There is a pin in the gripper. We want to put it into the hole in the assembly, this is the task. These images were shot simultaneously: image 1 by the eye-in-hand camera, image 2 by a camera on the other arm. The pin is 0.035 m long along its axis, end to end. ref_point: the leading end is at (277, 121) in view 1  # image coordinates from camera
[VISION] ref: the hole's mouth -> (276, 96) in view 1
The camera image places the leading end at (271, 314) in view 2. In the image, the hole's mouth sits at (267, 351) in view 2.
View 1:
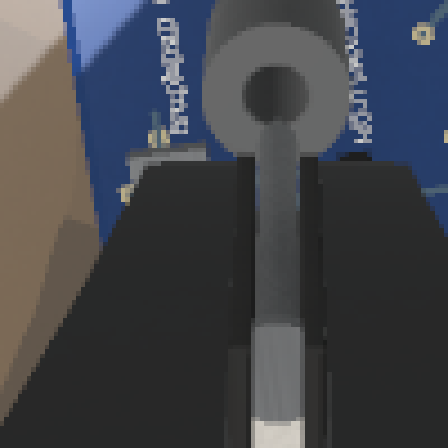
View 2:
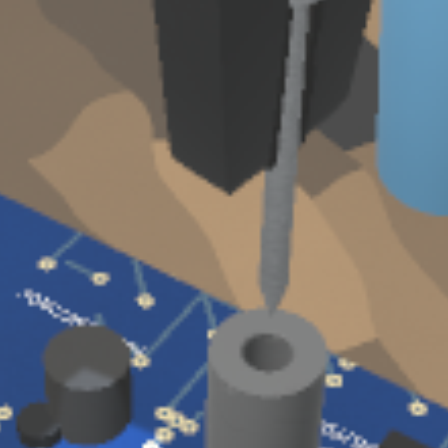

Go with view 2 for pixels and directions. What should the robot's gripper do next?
It's lined up and straight, so push it straight in.

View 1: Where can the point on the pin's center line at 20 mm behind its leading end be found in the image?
(277, 249)

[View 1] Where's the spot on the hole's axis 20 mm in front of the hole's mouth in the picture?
(276, 216)

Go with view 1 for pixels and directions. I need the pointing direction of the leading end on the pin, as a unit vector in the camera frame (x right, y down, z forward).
[0.00, -0.22, 0.98]

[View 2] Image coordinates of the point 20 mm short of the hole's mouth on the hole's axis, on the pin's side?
(279, 176)

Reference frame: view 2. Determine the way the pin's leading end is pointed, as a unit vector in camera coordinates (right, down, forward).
[-0.02, 0.73, 0.68]

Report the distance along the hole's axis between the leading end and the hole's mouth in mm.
4.5 mm

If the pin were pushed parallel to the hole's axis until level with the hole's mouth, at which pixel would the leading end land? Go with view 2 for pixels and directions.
(269, 351)

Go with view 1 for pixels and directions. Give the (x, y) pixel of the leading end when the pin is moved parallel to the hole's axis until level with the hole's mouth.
(277, 97)
